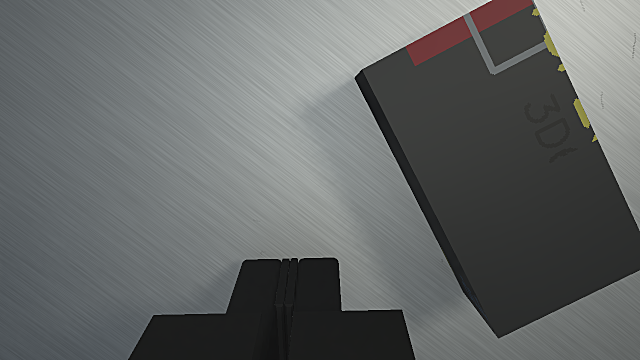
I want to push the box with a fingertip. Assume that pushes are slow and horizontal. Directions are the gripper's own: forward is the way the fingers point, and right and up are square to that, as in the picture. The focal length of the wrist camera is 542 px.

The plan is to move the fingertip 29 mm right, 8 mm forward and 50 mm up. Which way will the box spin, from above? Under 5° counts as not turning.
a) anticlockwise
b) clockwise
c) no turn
b
